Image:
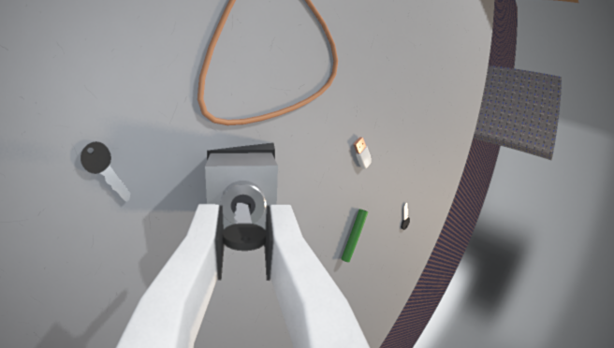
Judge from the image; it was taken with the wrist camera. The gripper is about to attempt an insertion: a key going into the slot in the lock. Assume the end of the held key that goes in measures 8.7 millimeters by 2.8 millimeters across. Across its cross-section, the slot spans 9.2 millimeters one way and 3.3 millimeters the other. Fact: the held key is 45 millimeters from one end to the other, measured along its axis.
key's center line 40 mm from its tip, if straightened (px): (239, 240)
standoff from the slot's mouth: 10.2 mm
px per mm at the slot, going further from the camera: 1.6
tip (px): (239, 205)
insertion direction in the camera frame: [0.00, -0.33, 0.94]
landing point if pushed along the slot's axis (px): (239, 198)
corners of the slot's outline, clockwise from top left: (235, 203), (250, 203), (250, 208), (235, 208)

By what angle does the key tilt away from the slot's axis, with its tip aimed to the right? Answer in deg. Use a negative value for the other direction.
-3
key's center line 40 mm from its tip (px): (245, 241)

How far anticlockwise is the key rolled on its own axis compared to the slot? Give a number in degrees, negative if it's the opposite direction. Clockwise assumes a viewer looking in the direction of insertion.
-1
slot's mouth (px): (243, 205)

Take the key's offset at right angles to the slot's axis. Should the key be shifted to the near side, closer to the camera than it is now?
No

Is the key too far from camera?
No
